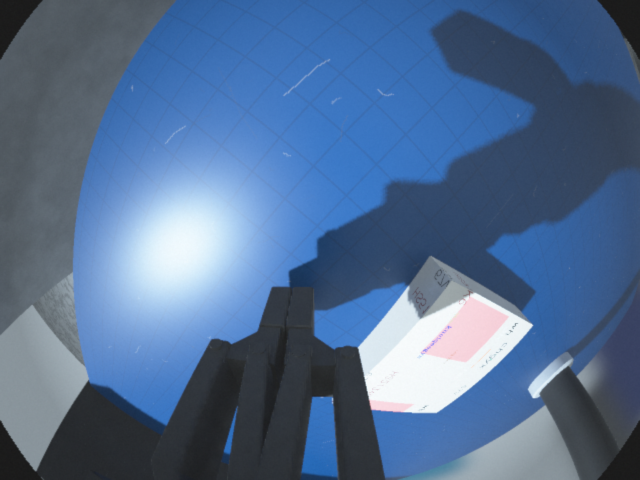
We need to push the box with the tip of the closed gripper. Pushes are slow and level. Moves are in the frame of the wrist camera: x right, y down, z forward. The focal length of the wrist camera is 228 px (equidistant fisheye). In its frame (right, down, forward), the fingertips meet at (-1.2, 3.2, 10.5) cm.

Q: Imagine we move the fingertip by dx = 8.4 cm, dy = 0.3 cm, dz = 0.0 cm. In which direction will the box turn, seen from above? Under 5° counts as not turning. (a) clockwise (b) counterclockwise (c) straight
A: a
